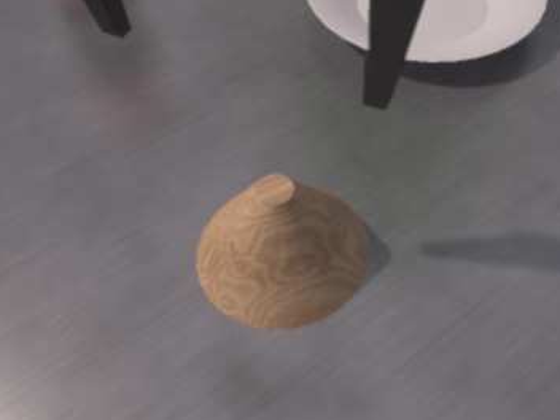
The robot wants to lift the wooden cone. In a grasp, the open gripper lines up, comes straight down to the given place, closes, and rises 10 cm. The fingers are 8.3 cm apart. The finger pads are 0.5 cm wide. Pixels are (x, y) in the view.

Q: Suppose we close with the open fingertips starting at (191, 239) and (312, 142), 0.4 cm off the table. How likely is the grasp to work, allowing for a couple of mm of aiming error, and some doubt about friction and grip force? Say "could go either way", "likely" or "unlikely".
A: unlikely
